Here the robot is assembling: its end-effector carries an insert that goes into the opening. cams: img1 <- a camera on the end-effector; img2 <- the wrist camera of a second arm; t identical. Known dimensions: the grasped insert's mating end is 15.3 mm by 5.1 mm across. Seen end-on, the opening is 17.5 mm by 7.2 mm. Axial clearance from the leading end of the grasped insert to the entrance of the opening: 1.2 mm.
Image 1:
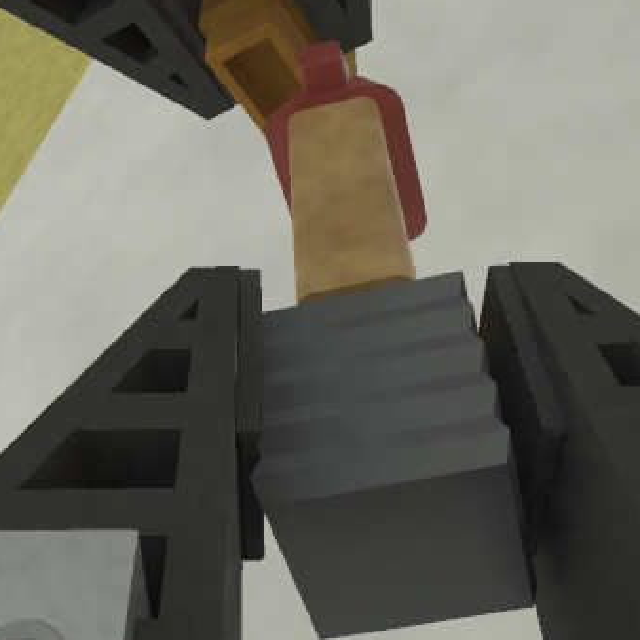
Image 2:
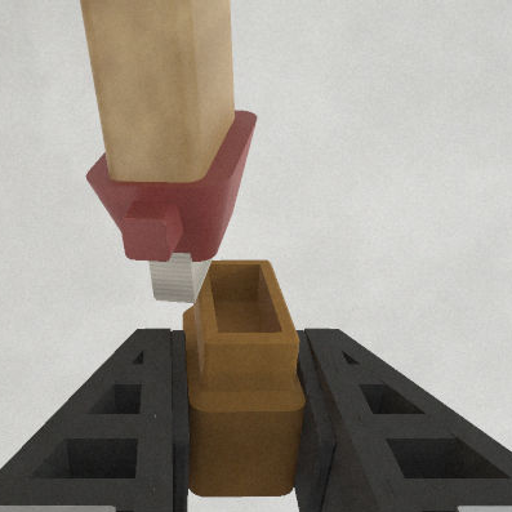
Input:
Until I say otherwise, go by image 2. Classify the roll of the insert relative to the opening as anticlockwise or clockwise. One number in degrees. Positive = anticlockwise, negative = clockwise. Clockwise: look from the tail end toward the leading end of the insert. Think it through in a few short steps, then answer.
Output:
Across its leading end, its midline runs from (171, 268) to (207, 270)
Matched to the opening, that would run from (171, 271) to (208, 267)
So it's rolled about 17° clockwise
Answer: -17
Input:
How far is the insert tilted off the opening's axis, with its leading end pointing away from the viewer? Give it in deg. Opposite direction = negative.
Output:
6
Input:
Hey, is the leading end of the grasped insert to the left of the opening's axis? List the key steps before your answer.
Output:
Leading end at (189, 269), opening at (241, 295)
Gap along the axis ≈ 1.2 mm
Pushed straight in, it lands at (189, 277)
Its miss has a component of 52.5 px to the left
Scale that way ≈ 7.84 px/mm
Offset = 52.5 / 7.84 = 6.7 mm
Answer: yes
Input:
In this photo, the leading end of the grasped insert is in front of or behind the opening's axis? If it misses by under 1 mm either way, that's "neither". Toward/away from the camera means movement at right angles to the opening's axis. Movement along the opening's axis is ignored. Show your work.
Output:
Image 2: leading end at (189, 269), opening at (241, 295)
Image 1: leading end at (338, 108), opening at (279, 97)
Let g be the gap along the axis, d the offset away from image 2's camera, and s the offset to the right in image 2
s ≈ -6.7 mm
In image 2 it looks 2.9 mm out along the axis: 0.88 g + 0.48 d + 0.02 s = 2.9
In image 1 it looks 7.8 mm across the axis (right is positive): 0.46 d - 0.89 s = 7.8
Solving: g = 1.3 mm, d = 4.0 mm
Answer: behind
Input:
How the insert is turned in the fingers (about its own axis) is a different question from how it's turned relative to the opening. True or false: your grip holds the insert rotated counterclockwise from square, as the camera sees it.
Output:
True
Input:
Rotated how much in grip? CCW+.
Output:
+15°
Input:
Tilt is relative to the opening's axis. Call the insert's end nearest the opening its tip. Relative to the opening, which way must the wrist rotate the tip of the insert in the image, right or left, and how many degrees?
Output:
Left, 5 degrees
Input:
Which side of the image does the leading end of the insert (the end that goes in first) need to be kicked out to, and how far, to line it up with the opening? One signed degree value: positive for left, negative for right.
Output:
5°
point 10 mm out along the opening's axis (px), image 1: (278, 144)
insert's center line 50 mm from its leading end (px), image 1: (378, 378)
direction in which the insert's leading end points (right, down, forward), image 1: [0.00, -0.57, 0.82]
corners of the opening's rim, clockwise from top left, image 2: (207, 264), (260, 264), (282, 332), (218, 332)
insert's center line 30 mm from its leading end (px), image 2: (165, 23)
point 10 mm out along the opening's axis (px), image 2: (246, 220)
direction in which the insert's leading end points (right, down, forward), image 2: [0.10, 0.82, 0.57]
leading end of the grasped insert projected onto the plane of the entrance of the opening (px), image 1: (338, 103)
